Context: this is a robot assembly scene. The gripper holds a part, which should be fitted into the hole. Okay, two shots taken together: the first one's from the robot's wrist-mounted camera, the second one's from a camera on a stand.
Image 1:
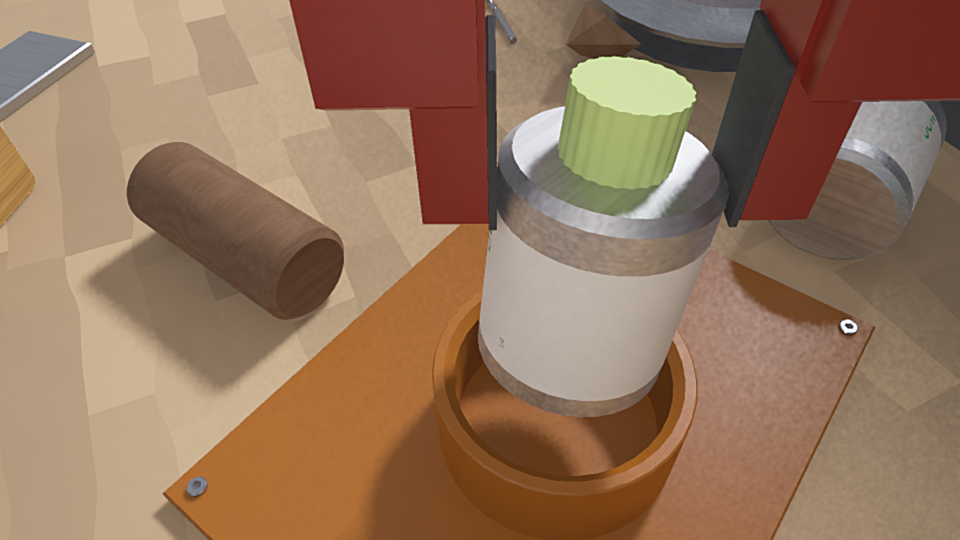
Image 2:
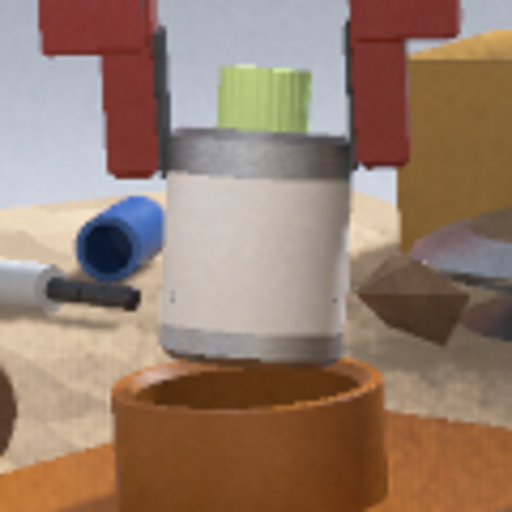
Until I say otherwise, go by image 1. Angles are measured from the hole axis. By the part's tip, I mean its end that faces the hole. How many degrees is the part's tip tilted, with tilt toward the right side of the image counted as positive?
-4°
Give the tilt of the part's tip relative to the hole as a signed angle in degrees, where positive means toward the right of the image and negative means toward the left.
-4°
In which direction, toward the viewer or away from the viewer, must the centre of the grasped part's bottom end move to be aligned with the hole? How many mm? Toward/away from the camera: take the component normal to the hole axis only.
2.2 mm toward
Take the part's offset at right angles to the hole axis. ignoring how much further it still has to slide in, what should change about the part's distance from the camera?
make it closer
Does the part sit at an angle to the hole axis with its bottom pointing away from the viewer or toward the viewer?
Toward
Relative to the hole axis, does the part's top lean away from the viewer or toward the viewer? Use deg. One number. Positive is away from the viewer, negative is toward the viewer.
8
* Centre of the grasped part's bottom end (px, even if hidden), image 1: (567, 348)
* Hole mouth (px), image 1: (563, 367)
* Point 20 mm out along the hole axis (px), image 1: (571, 306)
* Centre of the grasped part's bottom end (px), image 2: (249, 360)
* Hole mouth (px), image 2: (246, 381)
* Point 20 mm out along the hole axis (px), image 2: (240, 280)
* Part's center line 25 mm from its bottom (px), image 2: (256, 232)
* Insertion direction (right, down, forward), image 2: [0.06, 1.00, 0.06]
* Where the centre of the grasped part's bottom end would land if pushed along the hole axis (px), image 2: (250, 378)
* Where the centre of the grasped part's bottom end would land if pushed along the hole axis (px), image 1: (565, 358)
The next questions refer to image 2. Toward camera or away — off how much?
2.0 mm away from the camera.
